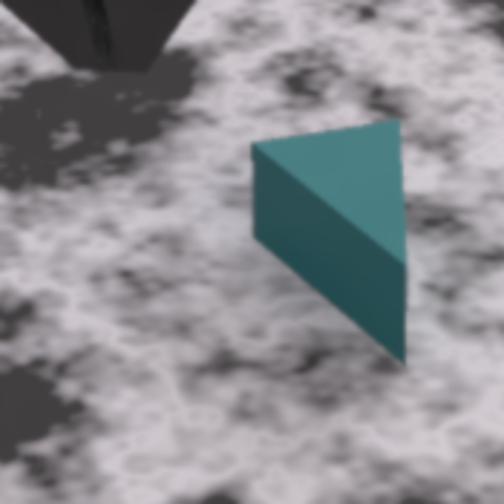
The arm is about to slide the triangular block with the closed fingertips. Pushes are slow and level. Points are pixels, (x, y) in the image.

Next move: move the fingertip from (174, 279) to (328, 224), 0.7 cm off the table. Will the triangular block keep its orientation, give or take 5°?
No
